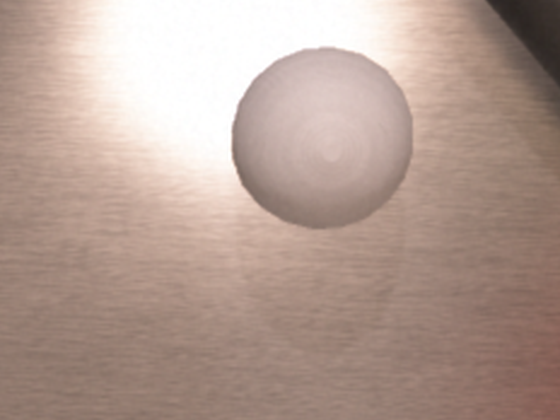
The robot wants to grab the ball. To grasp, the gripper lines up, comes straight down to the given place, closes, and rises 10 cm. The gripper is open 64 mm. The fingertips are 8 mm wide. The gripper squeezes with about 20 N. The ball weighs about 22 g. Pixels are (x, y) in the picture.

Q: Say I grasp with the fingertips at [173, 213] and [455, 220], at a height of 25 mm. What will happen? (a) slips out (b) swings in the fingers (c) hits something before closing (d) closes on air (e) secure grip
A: a
